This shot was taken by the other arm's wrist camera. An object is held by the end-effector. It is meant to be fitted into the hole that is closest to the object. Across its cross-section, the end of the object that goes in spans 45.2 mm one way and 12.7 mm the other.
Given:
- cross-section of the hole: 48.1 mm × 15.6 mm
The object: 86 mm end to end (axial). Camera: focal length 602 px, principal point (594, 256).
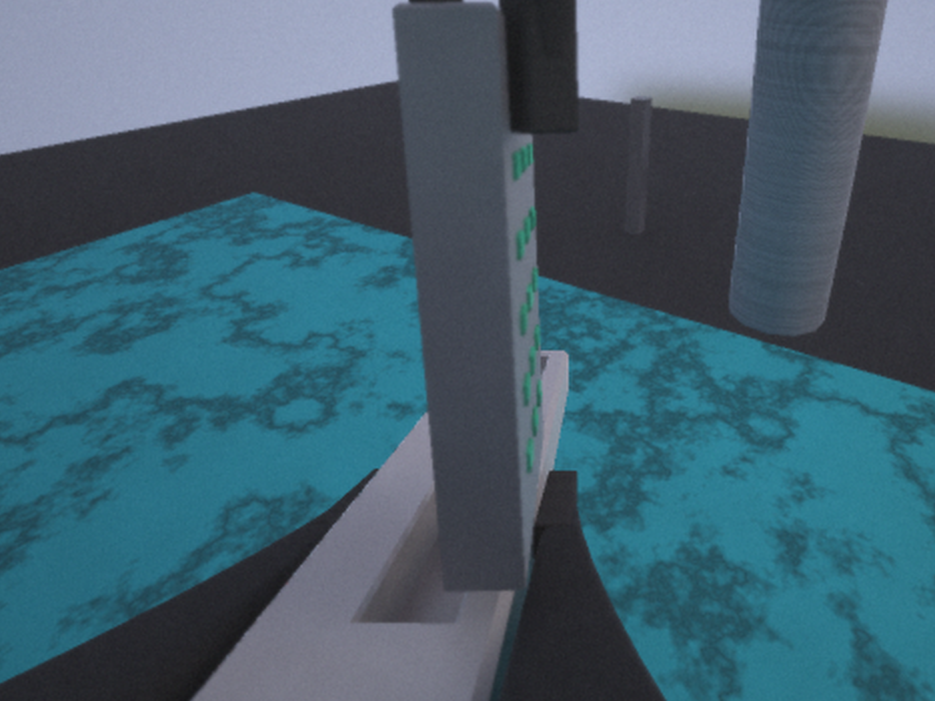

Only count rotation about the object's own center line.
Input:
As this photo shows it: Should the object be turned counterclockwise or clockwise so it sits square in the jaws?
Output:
Counterclockwise
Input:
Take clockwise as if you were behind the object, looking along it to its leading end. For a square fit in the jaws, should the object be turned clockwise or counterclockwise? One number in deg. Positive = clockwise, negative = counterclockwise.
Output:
-32
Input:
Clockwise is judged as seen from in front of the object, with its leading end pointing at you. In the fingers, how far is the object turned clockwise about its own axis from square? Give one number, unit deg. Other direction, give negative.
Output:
-32
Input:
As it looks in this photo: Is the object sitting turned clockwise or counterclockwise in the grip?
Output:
Clockwise
